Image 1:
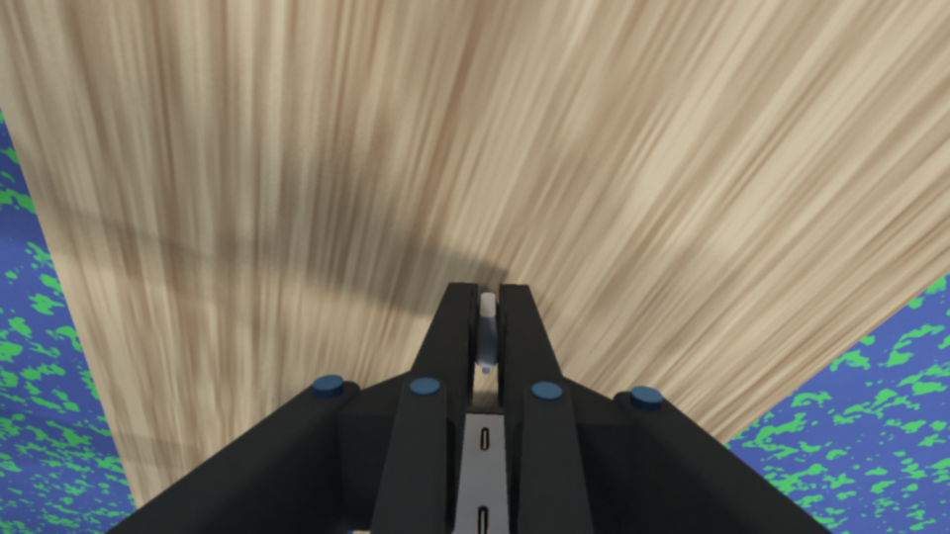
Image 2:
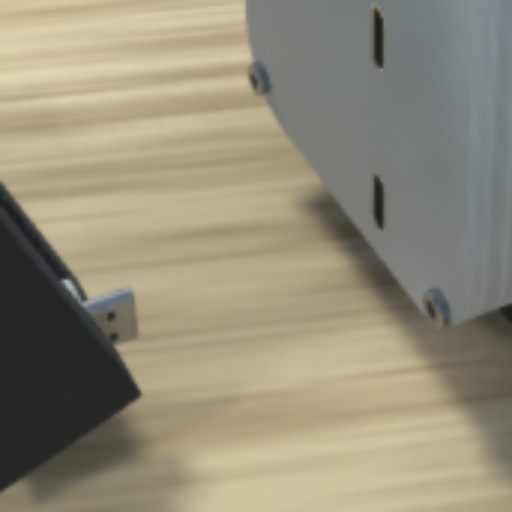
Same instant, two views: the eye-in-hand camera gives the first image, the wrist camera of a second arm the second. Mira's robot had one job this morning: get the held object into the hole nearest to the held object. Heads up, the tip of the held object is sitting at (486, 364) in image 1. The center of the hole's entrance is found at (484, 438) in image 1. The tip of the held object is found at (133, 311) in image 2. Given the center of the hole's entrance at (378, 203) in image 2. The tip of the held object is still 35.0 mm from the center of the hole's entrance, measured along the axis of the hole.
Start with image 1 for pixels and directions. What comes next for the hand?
Move the held object 4.0 mm towards the camera. Then guide it straight in.
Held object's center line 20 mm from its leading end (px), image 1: (487, 317)
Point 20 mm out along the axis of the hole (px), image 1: (485, 404)
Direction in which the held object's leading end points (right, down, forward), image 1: [0.00, 0.80, 0.61]
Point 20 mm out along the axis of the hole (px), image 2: (240, 250)
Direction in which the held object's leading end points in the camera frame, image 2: [0.88, -0.27, 0.39]
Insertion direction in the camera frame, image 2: [0.88, -0.27, 0.39]
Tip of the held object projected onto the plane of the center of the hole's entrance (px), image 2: (379, 226)
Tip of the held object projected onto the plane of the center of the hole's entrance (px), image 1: (484, 428)
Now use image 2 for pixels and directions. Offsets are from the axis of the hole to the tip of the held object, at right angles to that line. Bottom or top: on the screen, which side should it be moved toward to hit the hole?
top
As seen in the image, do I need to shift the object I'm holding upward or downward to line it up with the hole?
upward
